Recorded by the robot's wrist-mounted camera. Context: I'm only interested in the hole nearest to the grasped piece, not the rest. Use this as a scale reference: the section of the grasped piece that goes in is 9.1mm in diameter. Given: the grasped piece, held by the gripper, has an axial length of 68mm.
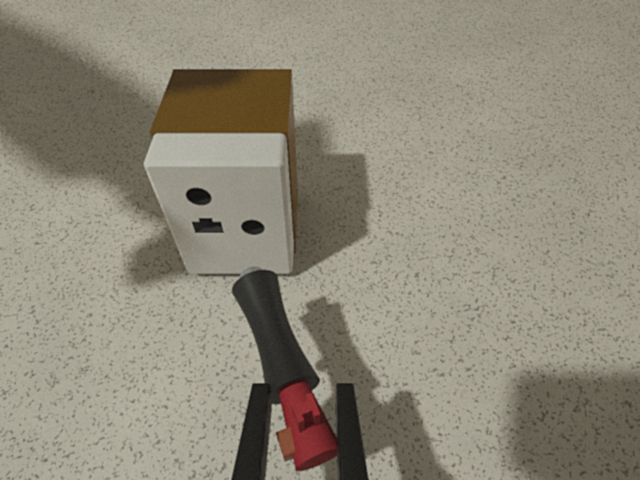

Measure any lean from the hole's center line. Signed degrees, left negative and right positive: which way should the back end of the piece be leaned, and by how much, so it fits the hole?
-21°

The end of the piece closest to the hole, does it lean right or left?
It leans left.

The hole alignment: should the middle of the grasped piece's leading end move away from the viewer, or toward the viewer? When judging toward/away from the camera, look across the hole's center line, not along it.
away
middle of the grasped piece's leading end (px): (251, 273)
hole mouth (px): (252, 227)
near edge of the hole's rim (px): (253, 219)
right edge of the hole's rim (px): (264, 228)
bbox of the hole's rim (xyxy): [241, 219, 264, 234]
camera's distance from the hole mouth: 18.5 cm
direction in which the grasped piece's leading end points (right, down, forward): [-0.37, -0.73, 0.57]

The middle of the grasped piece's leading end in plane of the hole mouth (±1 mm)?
no
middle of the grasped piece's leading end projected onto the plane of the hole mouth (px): (257, 219)
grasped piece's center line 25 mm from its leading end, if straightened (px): (244, 335)
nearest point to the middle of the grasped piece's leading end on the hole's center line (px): (246, 281)
